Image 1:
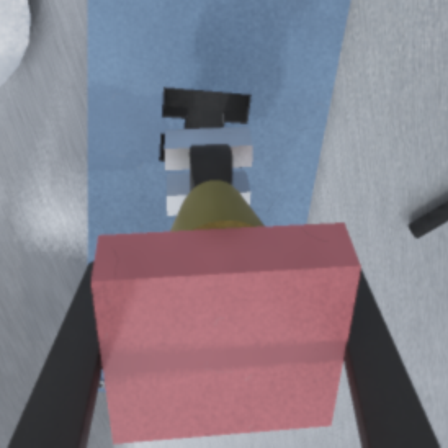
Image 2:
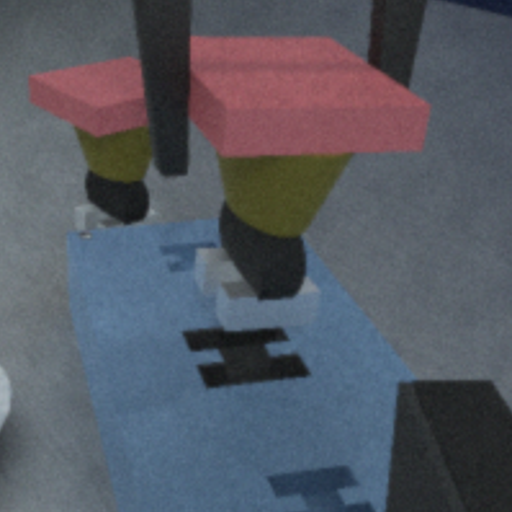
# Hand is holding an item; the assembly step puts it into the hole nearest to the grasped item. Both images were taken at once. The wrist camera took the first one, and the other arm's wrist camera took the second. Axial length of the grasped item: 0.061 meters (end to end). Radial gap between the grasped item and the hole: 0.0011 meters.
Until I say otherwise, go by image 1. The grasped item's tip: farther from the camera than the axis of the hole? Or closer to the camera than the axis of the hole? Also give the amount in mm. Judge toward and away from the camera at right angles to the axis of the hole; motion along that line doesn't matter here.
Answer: farther, 1.5 mm
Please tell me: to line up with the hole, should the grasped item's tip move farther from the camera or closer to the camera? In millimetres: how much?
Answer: closer, 1.5 mm
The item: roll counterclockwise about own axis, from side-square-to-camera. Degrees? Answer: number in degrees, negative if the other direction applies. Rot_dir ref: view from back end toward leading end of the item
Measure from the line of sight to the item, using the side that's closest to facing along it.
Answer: -4
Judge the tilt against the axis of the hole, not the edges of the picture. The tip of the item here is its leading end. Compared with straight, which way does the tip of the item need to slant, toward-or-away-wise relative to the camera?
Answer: Away from the camera
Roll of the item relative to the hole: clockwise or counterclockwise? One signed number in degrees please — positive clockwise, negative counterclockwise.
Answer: -5
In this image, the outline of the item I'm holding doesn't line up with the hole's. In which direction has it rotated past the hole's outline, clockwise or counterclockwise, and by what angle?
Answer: Counterclockwise, 5°.
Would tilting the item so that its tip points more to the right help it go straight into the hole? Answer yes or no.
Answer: yes
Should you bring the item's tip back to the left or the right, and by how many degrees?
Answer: The right, 5°
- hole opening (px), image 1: [203, 128]
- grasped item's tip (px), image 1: [206, 160]
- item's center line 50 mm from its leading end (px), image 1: [221, 311]
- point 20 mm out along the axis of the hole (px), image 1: [201, 166]
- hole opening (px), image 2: [244, 352]
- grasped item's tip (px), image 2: [252, 302]
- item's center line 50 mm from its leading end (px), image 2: [278, 114]
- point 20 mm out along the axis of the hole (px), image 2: [245, 280]
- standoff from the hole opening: 14.6 mm
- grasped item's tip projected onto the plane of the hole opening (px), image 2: [251, 355]
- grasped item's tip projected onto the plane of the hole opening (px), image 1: [207, 133]
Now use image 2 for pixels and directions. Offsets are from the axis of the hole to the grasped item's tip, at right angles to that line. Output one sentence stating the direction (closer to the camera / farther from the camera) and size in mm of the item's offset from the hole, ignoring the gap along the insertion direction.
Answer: The item is 1.0 mm closer to the camera.
